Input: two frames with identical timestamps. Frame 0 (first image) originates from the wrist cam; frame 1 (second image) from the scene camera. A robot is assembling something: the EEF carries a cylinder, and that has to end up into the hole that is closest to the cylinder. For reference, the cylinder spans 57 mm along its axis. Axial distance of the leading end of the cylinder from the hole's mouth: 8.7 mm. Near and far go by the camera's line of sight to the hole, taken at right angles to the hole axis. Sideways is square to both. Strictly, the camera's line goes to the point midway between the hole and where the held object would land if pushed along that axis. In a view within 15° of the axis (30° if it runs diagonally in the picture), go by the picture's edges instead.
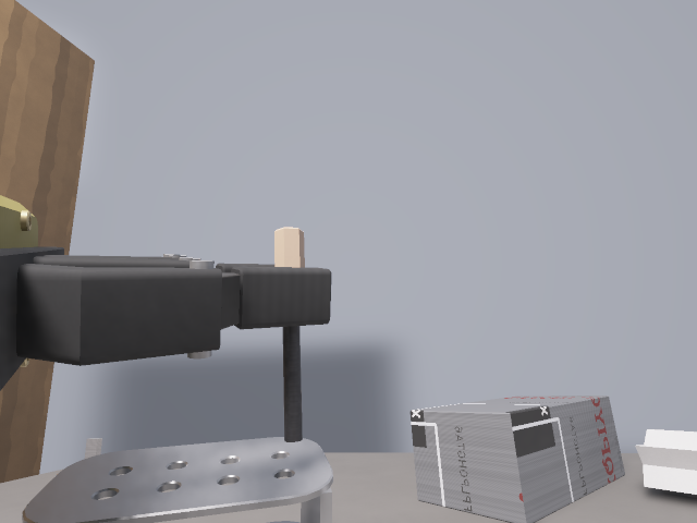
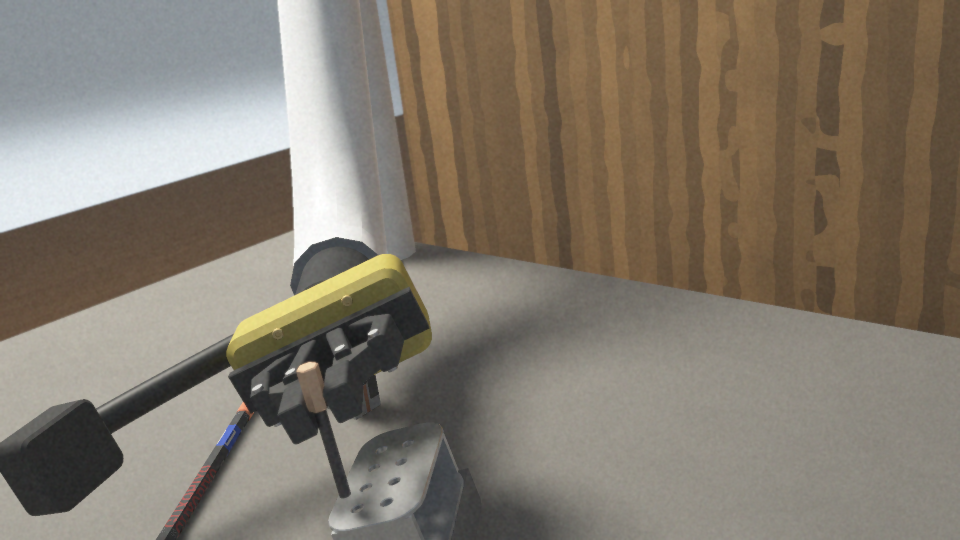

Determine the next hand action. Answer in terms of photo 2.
Swing the cylinder's back end 6.8° left and 2.8° away from the camera, pivoting on its tip. Move the cylinder 2.0 mm right and 1.5 mm away from the camera. Then push it straight in.

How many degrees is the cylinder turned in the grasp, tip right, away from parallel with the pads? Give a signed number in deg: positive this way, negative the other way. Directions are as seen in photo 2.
-12.9
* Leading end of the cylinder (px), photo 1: (293, 440)
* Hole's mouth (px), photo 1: (283, 473)
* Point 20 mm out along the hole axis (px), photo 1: (284, 395)
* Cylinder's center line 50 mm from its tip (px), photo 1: (289, 253)
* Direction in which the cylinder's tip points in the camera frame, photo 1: [0.05, 0.98, -0.18]
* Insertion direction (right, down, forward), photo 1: [0.00, 1.00, -0.07]
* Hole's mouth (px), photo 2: (357, 508)
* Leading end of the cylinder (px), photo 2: (345, 494)
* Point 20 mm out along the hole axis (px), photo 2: (338, 467)
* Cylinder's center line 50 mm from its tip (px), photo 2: (311, 382)
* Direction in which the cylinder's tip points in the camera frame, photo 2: [0.20, 0.93, 0.32]
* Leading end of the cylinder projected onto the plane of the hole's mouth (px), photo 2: (353, 512)
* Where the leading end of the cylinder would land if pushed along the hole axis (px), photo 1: (293, 474)
